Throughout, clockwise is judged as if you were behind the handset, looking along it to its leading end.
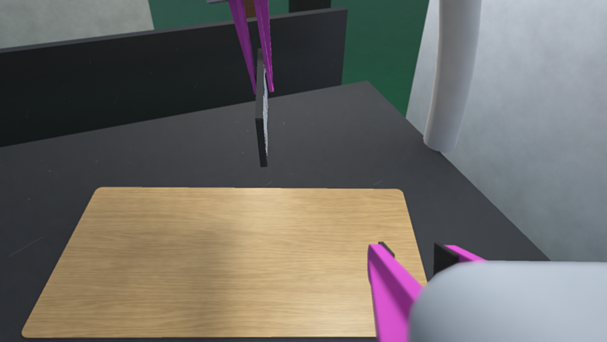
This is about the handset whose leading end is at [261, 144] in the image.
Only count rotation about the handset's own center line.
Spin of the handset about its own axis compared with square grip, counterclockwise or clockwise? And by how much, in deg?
7° counterclockwise
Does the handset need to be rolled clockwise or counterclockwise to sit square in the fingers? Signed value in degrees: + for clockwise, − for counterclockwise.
+7
